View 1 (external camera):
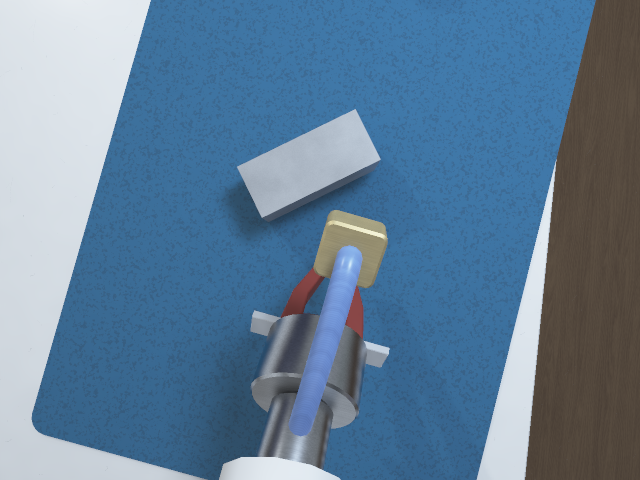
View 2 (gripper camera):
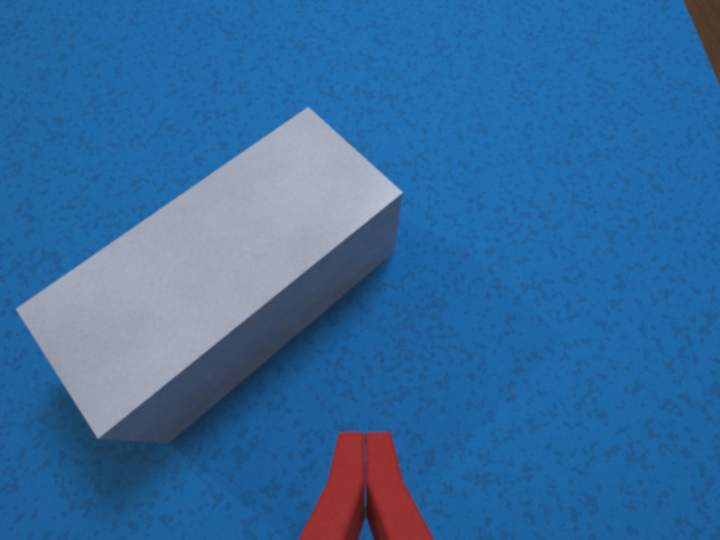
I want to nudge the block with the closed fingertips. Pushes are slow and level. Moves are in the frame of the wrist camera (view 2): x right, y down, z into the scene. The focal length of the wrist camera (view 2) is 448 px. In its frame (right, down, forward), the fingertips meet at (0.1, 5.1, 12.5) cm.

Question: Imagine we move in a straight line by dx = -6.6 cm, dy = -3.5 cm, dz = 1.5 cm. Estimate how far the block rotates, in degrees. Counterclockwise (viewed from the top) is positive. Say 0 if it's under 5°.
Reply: -24

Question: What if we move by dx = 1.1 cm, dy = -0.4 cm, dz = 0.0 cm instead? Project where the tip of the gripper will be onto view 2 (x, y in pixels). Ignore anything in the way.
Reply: (404, 438)
